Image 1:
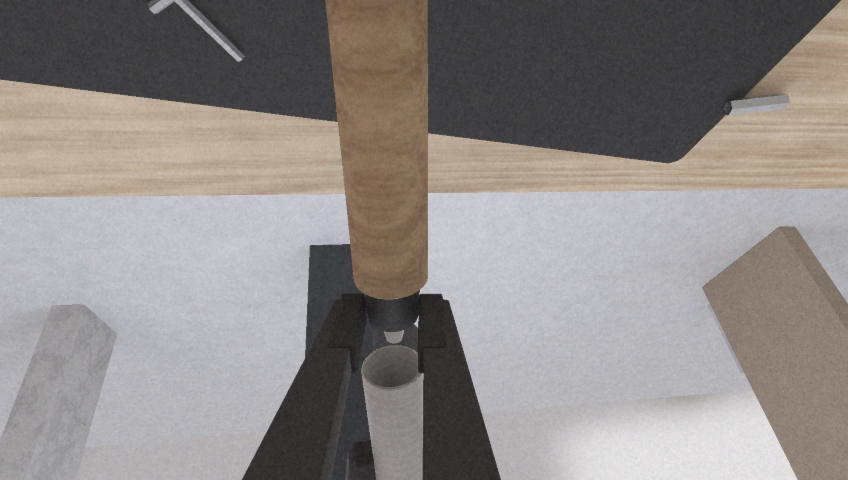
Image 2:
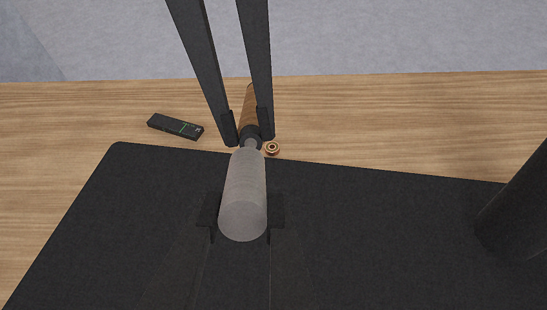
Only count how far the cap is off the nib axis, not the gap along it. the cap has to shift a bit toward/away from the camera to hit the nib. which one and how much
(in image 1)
toward, 1.3 mm
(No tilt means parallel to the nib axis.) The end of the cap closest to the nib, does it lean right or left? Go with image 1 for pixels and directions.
It leans left.
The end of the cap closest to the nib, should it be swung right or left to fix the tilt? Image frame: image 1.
It should be swung right.
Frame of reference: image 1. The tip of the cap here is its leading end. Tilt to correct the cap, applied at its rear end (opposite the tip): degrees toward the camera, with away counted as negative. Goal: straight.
-2°
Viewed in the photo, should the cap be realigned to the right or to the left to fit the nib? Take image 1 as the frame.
Right
